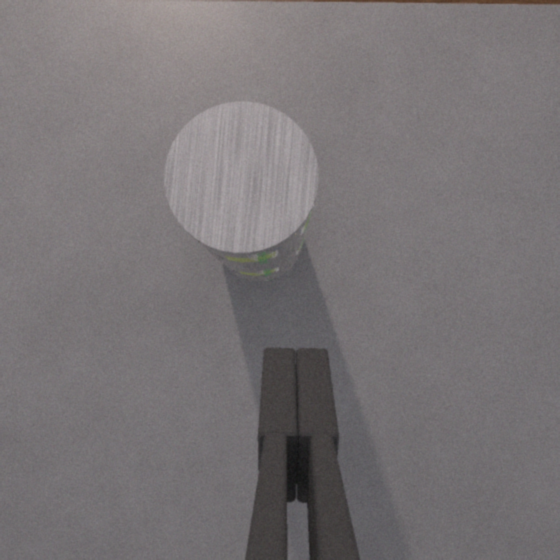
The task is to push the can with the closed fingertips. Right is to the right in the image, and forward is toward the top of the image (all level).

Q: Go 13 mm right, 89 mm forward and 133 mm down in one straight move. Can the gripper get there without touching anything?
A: No.
